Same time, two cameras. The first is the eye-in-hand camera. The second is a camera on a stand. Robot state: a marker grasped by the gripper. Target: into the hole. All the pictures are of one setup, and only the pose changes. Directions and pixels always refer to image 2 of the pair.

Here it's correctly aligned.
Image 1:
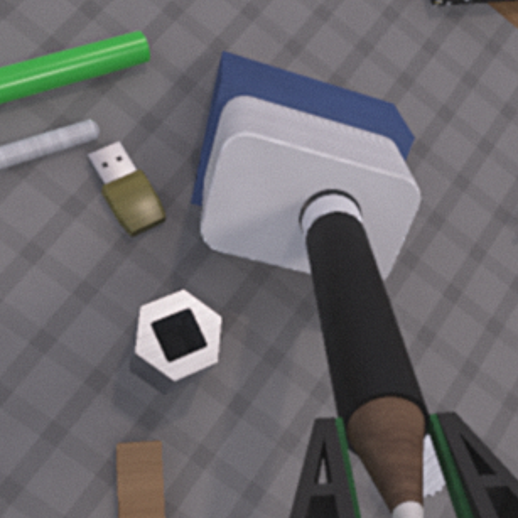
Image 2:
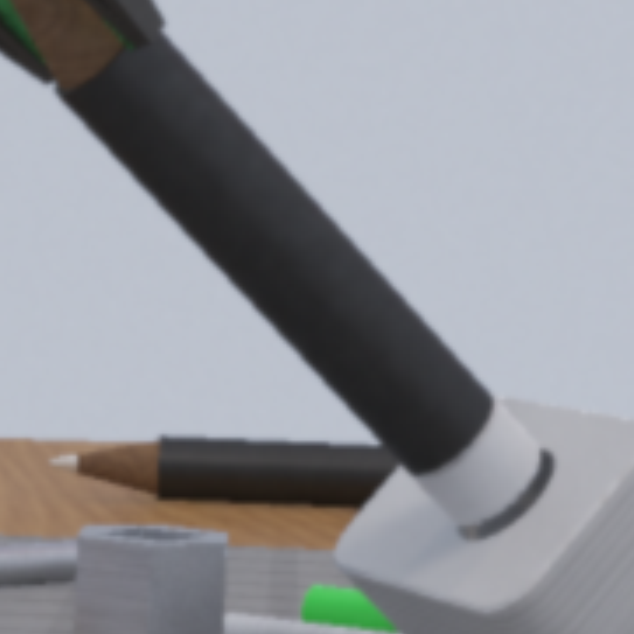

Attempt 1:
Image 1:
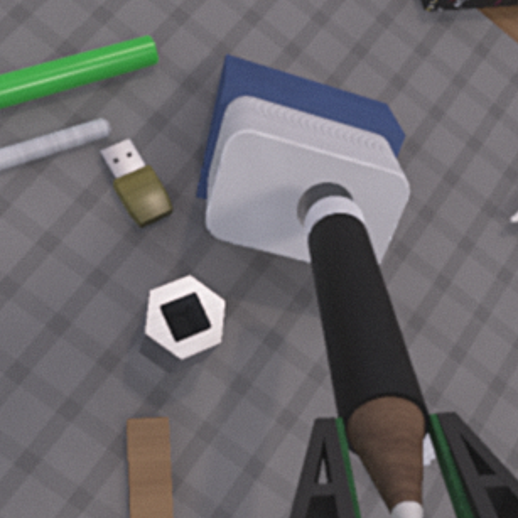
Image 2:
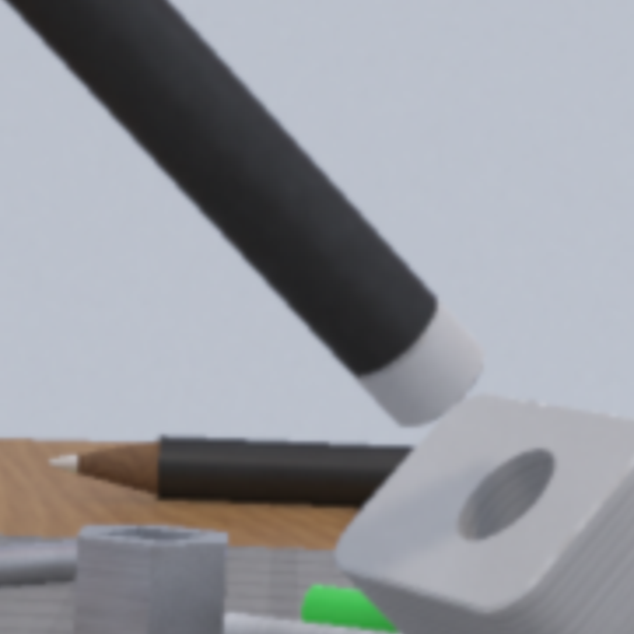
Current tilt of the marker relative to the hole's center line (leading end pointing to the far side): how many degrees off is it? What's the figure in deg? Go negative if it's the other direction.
0
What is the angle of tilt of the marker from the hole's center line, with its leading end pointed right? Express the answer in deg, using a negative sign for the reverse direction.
0
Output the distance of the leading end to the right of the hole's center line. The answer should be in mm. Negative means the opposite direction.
4
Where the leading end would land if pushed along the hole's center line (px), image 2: (519, 473)
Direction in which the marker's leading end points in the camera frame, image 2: [0.65, 0.68, 0.34]
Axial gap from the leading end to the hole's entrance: 19 mm

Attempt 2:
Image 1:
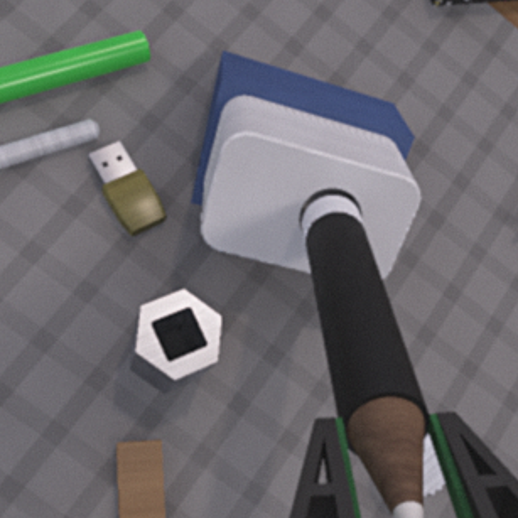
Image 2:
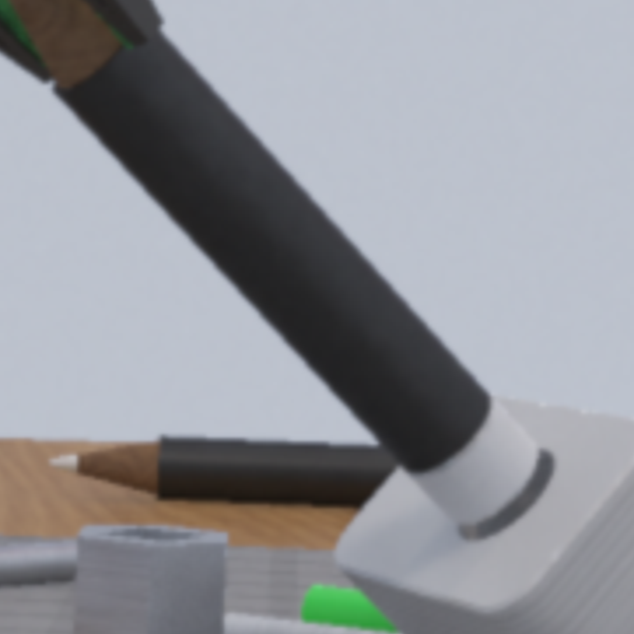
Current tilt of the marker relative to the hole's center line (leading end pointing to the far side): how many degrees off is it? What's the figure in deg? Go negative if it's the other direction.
0
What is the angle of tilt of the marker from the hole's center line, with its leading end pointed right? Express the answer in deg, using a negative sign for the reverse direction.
0
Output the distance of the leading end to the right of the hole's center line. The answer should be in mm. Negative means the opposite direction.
0
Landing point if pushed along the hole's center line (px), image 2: (504, 495)
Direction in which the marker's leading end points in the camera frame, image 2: [0.64, 0.68, 0.35]
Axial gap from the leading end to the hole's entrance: 2 mm

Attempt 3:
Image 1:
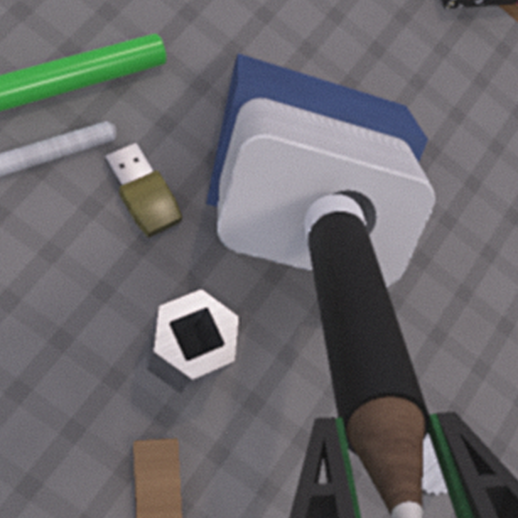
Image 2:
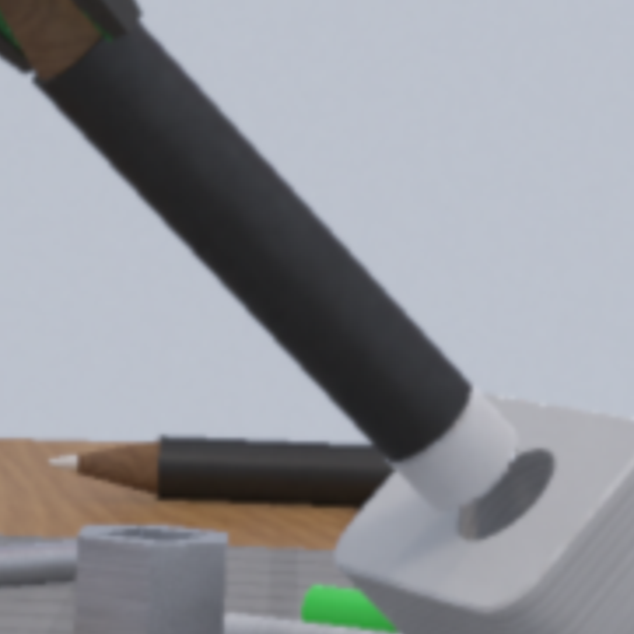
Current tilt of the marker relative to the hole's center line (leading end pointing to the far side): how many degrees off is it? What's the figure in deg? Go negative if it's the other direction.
0
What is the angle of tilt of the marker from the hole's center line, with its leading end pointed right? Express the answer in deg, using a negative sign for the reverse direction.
0
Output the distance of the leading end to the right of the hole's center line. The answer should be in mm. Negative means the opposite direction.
-1
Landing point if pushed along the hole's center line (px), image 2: (492, 490)
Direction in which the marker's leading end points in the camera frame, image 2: [0.65, 0.68, 0.34]
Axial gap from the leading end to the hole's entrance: 4 mm

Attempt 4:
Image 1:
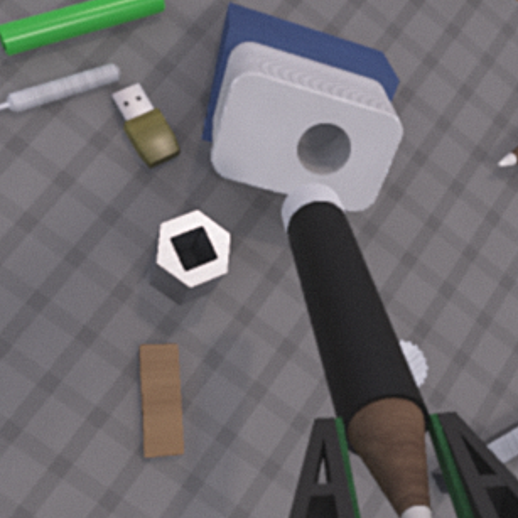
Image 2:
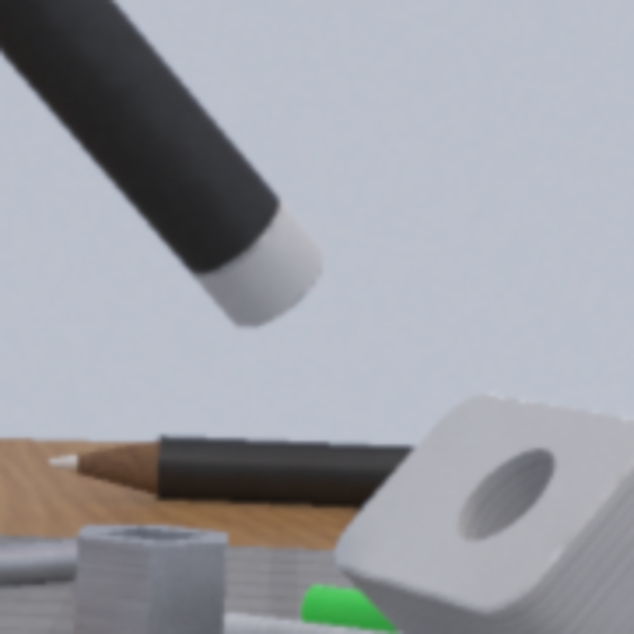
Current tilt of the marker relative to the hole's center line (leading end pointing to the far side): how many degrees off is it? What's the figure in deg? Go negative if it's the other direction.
3
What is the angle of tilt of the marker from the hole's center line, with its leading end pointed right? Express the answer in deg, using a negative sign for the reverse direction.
-2
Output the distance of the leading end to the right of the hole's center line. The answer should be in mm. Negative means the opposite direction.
-4
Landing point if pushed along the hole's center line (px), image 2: (471, 496)
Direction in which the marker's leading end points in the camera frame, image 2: [0.60, 0.69, 0.40]
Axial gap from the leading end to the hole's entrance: 47 mm
